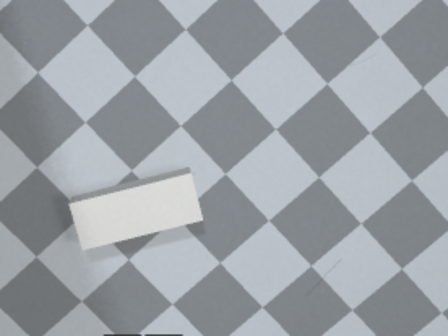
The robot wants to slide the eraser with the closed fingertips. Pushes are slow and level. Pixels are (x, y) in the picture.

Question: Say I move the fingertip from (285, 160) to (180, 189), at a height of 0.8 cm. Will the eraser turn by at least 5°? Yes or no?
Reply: No
